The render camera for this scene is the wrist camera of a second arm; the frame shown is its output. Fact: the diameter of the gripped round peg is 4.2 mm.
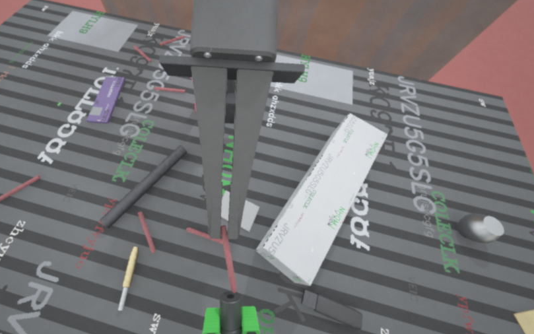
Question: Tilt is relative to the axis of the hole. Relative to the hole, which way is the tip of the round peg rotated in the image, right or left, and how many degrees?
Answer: Right, 10 degrees
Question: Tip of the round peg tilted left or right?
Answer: Right
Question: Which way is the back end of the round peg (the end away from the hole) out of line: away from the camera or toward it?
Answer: Away from the camera
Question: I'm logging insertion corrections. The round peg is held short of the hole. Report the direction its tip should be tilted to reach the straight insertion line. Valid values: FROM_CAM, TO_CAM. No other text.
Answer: FROM_CAM
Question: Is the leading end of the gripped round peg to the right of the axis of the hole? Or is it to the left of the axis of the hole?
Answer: Right
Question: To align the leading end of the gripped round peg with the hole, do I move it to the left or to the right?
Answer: Left
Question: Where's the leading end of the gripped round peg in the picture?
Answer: (234,292)
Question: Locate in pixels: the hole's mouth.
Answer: (230,296)
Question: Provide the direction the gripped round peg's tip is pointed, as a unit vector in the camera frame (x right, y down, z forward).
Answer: [0.19, 0.97, -0.18]
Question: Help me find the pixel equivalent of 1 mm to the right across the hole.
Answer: 1.5
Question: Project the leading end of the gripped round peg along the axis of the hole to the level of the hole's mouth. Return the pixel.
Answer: (234,297)
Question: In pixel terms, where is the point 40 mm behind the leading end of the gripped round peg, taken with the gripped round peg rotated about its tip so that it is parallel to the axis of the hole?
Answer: (233,231)
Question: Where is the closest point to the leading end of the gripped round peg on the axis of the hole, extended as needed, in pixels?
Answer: (230,291)
